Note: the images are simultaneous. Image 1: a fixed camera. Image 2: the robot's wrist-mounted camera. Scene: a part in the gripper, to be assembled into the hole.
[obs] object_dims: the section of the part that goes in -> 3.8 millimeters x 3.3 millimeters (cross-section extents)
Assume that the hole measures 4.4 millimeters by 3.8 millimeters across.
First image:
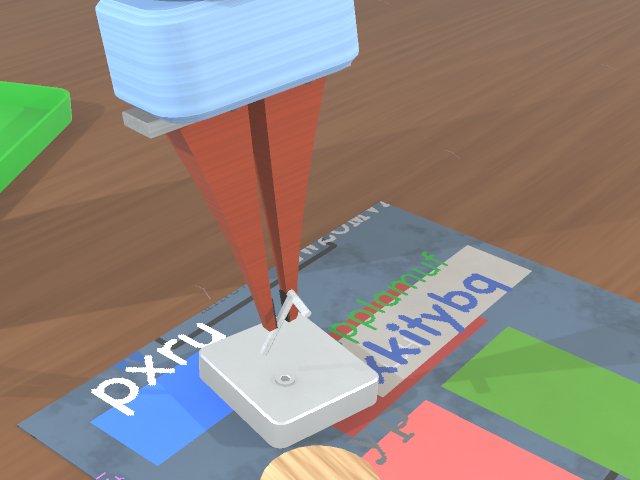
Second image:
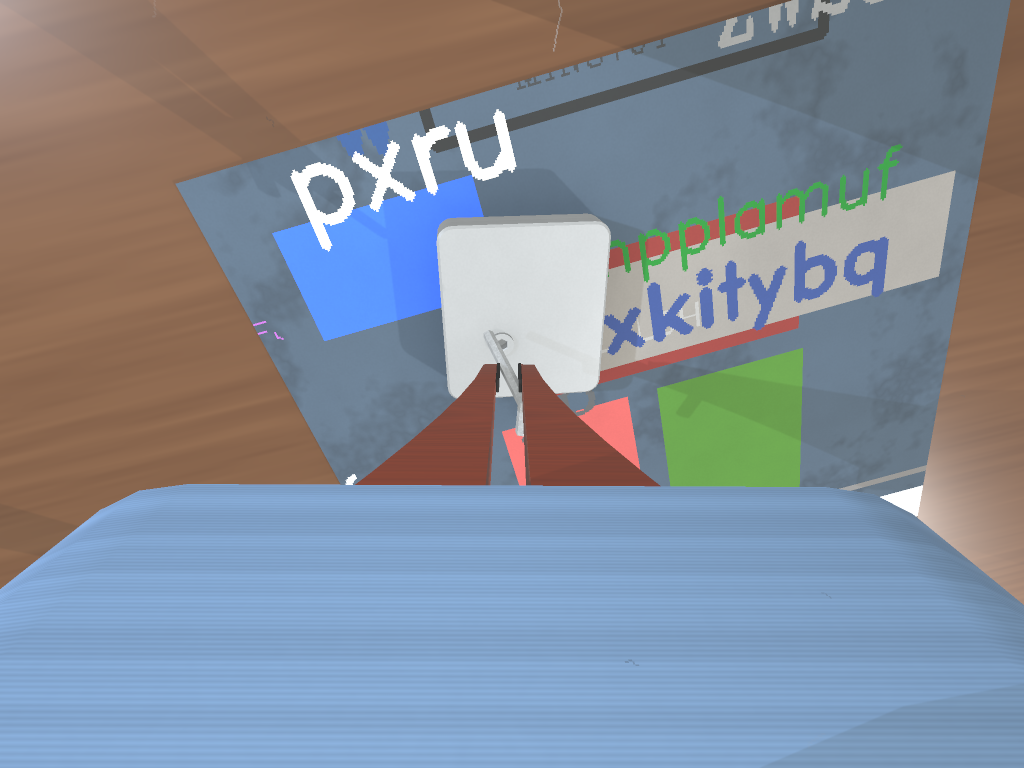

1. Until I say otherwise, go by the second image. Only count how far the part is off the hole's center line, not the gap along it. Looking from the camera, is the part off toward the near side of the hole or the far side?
Near side
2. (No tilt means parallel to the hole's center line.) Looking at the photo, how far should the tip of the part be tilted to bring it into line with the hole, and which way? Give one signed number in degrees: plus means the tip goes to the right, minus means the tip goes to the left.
11°
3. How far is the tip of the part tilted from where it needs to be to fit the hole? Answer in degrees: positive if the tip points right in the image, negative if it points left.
-11°
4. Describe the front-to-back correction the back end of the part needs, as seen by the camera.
Leaning toward the camera
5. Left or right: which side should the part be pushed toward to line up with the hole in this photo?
right
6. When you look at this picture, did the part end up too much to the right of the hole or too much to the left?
left
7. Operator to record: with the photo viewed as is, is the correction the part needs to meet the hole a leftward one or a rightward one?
Rightward
